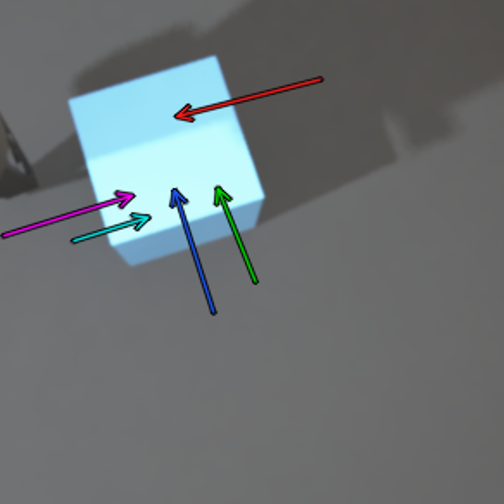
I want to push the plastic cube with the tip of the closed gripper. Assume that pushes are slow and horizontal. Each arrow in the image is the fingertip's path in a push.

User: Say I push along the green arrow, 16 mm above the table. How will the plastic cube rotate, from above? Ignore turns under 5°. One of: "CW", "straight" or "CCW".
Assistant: CCW
